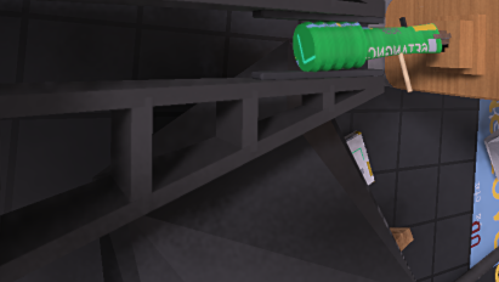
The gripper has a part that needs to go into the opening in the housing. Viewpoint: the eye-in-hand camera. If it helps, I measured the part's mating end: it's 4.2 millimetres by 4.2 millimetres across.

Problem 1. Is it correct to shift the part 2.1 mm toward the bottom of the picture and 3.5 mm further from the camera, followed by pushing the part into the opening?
No. Swing the part's rear end 4° toward the top of the picture and 3° further from the camera, pivoting on its tip. Roll it 18° clockwise, as seen from its rear end. Then make that move, and guide it straight in.

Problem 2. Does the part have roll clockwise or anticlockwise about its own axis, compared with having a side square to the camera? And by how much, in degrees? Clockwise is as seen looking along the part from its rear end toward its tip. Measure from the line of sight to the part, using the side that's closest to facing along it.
Hard to tell from this view: probably between 10° clockwise and 20° anticlockwise. I'd look again from closer, or from another side.

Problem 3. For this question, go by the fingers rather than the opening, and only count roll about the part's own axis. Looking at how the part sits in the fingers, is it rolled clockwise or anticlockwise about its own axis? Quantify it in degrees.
Can't tell exactly from this view: probably between 0° and 30° anticlockwise. I'd look again from closer, or from another side.
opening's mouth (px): (442, 44)
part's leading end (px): (446, 37)
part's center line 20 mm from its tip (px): (398, 40)
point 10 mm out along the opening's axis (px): (418, 43)
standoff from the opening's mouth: 1.9 mm
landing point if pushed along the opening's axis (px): (450, 37)
